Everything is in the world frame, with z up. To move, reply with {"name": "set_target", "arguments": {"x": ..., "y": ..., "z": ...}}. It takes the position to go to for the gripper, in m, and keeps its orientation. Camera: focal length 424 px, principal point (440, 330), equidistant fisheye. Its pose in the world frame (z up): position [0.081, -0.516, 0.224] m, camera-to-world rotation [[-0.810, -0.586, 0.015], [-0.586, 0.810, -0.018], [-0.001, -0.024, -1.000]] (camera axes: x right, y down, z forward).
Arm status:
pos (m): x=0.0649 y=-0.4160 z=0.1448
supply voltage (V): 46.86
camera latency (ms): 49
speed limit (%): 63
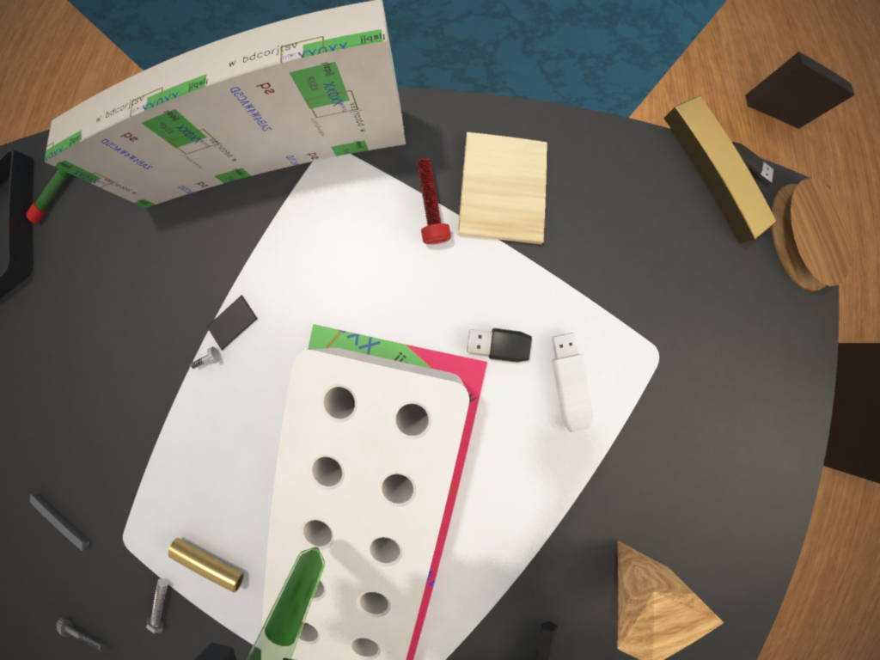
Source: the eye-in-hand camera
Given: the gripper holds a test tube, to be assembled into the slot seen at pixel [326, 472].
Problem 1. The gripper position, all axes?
x=0.0649 y=-0.4160 z=0.1448

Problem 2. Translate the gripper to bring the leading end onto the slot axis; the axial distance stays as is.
{"name": "set_target", "arguments": {"x": 0.0807, "y": -0.4418, "z": 0.1448}}
